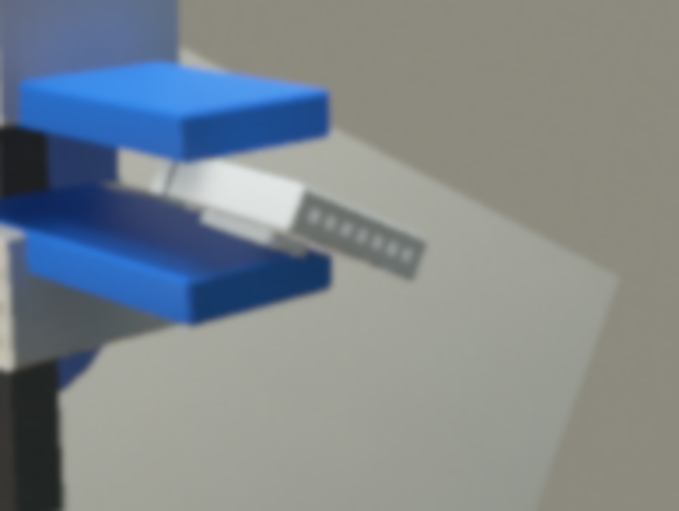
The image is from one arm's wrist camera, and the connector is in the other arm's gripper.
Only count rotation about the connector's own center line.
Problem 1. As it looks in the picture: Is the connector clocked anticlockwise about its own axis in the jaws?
no
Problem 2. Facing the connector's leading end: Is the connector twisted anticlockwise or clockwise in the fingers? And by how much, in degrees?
clockwise, 26°
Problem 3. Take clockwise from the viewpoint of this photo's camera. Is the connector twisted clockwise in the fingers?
yes
